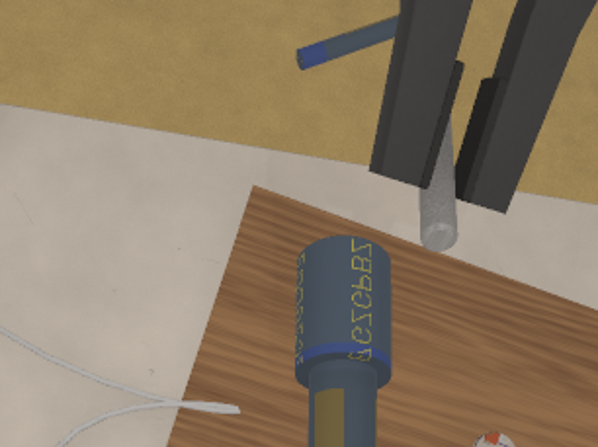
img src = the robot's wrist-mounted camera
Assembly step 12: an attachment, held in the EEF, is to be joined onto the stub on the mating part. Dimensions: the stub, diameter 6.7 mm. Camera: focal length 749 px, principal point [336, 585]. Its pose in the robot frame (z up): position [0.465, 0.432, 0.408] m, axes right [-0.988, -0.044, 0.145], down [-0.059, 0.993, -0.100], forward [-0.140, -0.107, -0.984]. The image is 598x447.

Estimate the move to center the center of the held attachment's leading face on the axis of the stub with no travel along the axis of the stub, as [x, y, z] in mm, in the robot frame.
[-20.3, 4.1, -17.2]
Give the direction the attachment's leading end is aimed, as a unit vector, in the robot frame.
[0.02, -1.00, -0.07]
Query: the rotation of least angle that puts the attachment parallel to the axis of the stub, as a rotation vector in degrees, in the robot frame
[9, 0, -1]
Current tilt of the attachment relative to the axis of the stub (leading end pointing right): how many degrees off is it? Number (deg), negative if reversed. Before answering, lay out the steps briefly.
Leading end at [344, 263]
20 mm back along its center line: [343, 393]
If it were straight, that would be at [343, 381]
The difference has a component of 2.0 px left
At about 7.21 px/mm, that's 2.0 / 7.21 = 0.3 mm
Its rear end leans asin(0.3 / 20) = 1° that way, so its leading end points right
So: +1
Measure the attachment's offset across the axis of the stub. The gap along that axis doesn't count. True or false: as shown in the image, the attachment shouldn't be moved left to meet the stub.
True
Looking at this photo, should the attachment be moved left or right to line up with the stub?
It should be moved right.
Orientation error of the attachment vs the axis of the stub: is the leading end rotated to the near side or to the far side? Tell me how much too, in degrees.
near side, 9 degrees
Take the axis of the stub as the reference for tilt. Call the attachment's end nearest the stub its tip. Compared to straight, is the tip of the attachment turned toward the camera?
Yes
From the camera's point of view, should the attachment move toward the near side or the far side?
Toward the far side.
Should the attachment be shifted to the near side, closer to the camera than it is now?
No
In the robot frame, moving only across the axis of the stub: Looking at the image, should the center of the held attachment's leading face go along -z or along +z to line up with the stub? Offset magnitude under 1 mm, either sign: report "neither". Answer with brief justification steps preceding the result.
Move right ≈ 15.4 mm, along [-0.97, -0.06, 0.24]
Move to the far side ≈ 22.1 mm, along [-0.24, 0.22, -0.94]
z: 15.4 × 0.24 + 22.1 × -0.94 = -17.1 mm
So: -z
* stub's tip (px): [439, 241]
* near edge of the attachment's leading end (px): [339, 234]
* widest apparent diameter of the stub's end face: 29 px
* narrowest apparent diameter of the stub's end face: 21 px
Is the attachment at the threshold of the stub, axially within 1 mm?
no
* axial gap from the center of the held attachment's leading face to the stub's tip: 24.2 mm
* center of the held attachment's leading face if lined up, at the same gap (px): [444, 353]
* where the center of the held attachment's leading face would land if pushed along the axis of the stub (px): [345, 139]
